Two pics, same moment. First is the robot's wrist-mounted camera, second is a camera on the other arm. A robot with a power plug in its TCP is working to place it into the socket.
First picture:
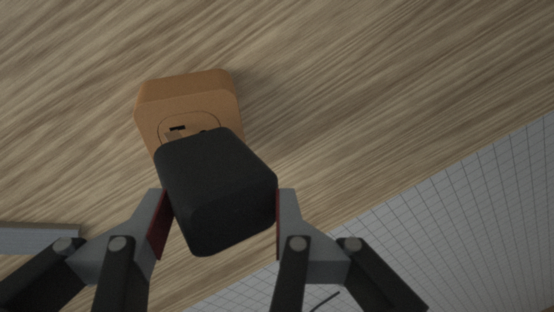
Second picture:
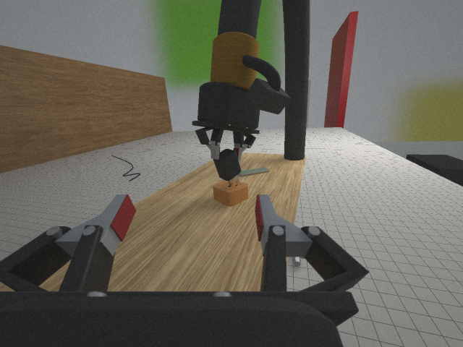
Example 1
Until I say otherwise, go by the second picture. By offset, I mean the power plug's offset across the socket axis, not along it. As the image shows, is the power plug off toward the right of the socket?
Yes
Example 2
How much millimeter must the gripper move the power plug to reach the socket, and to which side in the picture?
3 mm to the left
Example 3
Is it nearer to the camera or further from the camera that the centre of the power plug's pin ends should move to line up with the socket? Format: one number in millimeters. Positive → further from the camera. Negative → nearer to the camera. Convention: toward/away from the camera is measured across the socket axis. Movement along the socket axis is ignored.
-2
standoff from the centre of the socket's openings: 3 mm
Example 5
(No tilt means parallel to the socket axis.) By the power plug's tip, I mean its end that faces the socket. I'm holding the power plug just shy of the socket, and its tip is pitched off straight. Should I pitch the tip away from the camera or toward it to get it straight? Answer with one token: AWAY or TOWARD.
TOWARD
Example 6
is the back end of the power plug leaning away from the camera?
no
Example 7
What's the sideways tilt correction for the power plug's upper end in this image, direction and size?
Right, 12°
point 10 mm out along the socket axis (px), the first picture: [192, 149]
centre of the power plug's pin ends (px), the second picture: [233, 183]
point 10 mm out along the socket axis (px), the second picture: [231, 179]
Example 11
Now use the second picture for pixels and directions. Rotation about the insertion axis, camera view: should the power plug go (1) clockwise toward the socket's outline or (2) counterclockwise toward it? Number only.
2
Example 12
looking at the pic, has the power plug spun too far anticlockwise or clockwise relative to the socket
clockwise
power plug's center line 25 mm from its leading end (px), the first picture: [202, 167]
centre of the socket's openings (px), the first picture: [192, 137]
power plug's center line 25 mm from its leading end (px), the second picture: [229, 171]
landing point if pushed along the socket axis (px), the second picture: [233, 184]
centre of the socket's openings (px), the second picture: [231, 185]
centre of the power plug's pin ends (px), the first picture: [184, 141]
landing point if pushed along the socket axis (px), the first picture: [184, 138]
